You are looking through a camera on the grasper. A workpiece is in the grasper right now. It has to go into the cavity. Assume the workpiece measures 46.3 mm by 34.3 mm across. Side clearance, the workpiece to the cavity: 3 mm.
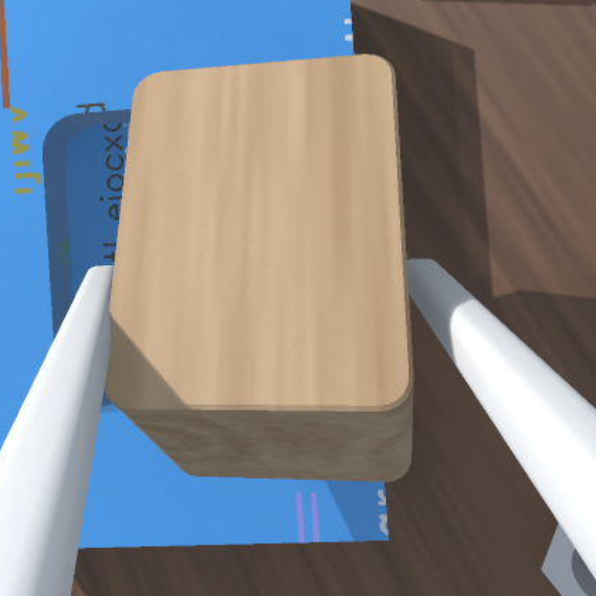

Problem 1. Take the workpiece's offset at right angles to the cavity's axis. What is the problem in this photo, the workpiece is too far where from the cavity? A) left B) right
B

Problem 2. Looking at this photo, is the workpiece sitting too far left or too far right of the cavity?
It's sitting too far right.

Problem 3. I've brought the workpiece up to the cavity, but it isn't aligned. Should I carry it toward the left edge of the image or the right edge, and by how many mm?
The left edge, 21 mm

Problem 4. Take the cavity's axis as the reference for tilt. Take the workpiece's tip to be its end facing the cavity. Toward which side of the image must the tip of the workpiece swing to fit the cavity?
Left

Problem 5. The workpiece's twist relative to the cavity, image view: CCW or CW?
CW

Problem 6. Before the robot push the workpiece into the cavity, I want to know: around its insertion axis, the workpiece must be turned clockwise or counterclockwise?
Counterclockwise

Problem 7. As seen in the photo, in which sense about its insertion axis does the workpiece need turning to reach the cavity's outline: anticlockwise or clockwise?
anticlockwise

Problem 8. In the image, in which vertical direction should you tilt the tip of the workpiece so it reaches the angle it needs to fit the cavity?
Up

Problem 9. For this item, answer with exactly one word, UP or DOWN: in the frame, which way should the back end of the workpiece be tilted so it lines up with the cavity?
DOWN

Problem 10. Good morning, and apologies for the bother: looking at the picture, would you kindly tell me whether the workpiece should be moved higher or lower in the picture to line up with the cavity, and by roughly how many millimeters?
Higher, by 10 mm
